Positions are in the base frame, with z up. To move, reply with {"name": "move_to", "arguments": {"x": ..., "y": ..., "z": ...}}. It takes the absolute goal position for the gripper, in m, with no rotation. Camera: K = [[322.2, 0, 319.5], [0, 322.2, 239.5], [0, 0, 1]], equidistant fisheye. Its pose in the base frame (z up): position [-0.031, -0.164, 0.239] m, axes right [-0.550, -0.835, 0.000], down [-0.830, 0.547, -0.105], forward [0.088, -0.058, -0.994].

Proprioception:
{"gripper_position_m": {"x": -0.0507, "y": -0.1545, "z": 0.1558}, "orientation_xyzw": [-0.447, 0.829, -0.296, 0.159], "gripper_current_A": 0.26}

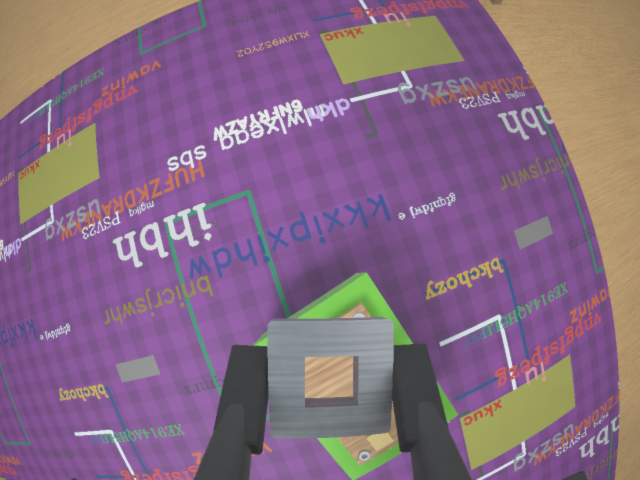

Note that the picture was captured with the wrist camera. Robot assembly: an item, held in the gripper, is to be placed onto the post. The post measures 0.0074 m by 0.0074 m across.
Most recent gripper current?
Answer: 0.26 A
